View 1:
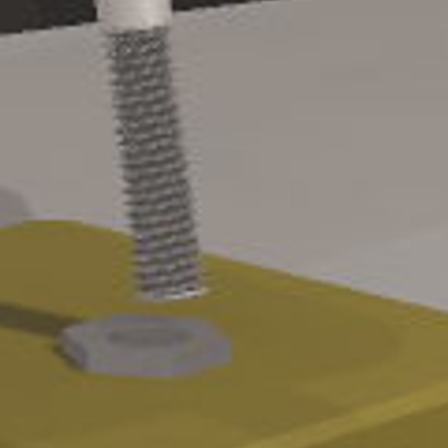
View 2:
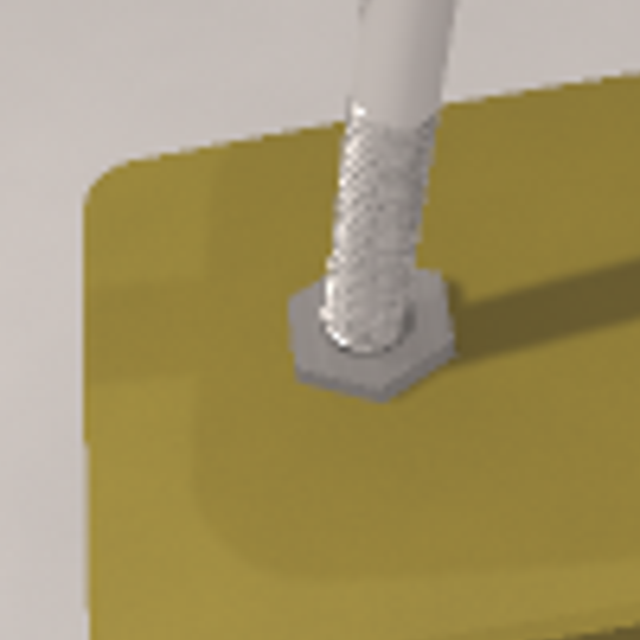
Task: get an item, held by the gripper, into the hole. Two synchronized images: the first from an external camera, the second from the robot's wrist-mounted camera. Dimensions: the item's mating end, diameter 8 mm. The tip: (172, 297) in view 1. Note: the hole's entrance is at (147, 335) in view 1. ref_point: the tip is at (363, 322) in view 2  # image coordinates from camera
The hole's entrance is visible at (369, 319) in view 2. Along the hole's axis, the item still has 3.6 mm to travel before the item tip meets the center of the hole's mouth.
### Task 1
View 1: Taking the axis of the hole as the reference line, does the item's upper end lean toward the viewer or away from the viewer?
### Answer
away

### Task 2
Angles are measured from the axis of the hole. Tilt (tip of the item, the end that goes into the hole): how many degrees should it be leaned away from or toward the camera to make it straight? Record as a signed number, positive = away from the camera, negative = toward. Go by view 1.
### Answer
9.7°

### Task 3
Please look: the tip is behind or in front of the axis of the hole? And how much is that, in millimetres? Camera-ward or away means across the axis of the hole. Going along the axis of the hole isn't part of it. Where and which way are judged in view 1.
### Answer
behind, 2.3 mm

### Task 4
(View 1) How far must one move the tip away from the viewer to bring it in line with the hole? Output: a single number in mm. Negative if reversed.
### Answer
-2.3

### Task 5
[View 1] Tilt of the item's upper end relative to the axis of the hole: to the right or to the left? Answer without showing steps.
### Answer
left

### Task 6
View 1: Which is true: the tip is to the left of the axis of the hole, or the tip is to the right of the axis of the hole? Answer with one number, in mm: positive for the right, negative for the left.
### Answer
+2.7

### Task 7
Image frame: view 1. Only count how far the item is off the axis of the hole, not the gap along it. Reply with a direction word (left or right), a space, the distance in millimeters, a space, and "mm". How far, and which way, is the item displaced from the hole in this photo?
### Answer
right 2.7 mm
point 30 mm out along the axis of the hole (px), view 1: (152, 57)
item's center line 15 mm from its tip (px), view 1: (153, 157)
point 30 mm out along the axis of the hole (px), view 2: (323, 93)
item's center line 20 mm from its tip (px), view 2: (384, 172)
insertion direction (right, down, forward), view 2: [0.12, 0.60, 0.80]
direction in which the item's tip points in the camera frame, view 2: [-0.11, 0.60, 0.79]
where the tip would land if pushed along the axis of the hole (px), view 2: (368, 346)
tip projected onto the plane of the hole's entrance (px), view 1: (172, 329)

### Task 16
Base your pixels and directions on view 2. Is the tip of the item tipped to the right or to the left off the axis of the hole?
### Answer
left

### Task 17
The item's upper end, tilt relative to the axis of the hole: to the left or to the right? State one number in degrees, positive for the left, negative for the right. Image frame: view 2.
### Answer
-13.0
